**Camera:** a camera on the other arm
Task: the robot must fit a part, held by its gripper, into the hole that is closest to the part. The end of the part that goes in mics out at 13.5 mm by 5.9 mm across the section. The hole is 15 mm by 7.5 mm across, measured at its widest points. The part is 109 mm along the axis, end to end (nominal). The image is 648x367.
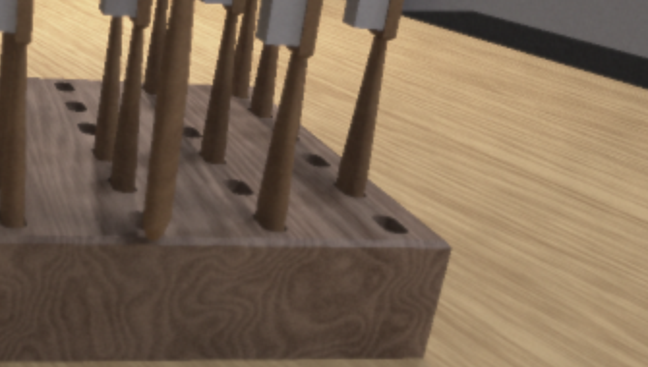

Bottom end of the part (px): (155, 235)
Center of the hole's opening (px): (143, 220)
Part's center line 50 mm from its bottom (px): (177, 47)
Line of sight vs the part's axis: 69°
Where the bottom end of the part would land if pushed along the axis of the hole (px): (155, 235)
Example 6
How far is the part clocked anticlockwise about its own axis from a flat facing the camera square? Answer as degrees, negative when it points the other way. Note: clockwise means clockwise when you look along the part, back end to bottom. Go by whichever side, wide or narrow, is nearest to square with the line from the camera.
-13
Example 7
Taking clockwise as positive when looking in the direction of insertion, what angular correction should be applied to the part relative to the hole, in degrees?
-29°
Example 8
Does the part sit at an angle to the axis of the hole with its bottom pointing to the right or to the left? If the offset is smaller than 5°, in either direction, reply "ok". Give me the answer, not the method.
ok
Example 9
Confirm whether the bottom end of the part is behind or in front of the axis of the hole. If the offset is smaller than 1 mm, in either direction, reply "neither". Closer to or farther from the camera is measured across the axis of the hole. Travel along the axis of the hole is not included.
In front
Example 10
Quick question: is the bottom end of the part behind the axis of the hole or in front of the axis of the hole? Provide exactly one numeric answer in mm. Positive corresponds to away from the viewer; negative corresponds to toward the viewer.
-10.5
